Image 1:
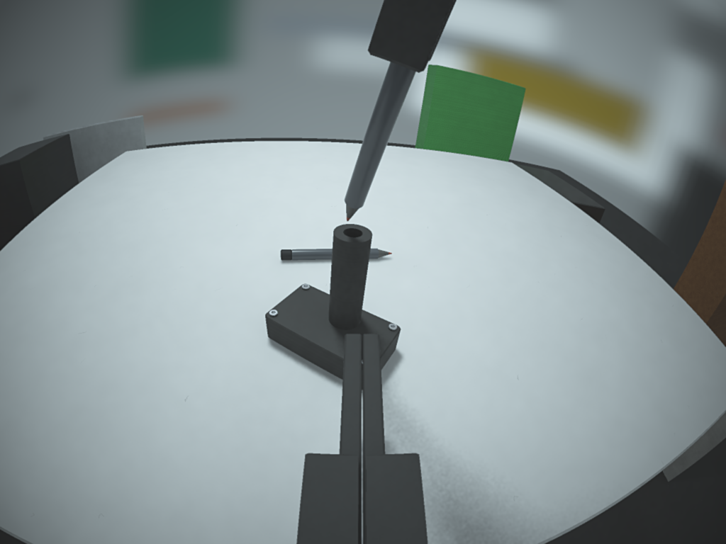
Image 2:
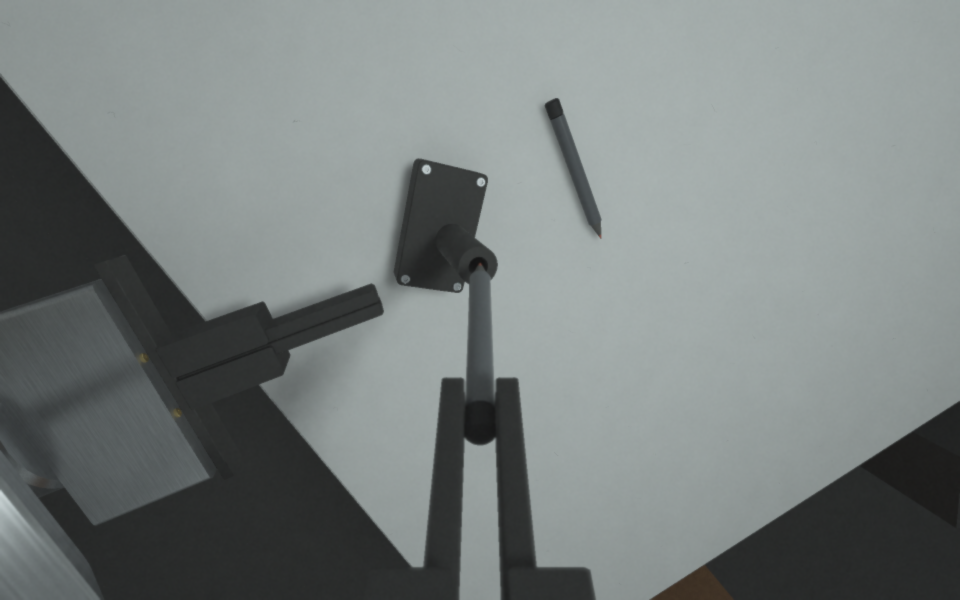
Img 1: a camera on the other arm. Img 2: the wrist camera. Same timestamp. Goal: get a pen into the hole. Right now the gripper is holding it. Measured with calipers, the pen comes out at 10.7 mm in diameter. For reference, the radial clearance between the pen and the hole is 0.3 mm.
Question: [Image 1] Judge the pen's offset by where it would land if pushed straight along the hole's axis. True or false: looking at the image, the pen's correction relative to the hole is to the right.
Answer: True

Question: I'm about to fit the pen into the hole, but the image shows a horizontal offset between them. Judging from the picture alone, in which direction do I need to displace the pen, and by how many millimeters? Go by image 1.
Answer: Right, 4 mm.

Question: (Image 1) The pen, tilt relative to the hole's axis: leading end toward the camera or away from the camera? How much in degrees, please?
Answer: Away, 19°

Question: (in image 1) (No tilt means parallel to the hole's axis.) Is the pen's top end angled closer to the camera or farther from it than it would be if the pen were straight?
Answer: It's angled closer to the camera.
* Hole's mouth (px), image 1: [353, 232]
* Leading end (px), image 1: [347, 220]
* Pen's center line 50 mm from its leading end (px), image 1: [372, 148]
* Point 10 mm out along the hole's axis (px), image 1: [354, 217]
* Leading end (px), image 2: [480, 264]
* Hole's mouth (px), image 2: [478, 266]
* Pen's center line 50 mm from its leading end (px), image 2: [480, 322]
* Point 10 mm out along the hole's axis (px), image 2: [483, 271]
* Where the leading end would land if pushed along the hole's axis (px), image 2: [476, 260]
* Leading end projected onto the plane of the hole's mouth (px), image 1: [346, 232]

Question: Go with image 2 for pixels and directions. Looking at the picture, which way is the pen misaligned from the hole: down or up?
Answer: Up

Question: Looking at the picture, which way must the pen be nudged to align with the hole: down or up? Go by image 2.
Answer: Down
